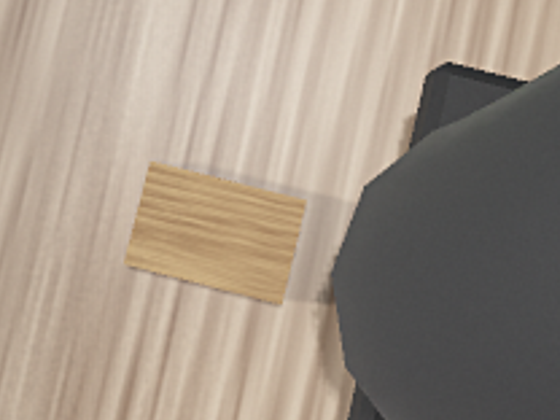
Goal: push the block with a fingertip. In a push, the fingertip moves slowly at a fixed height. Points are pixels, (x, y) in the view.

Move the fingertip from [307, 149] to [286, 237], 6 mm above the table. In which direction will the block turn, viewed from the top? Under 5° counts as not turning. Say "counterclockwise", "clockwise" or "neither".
clockwise
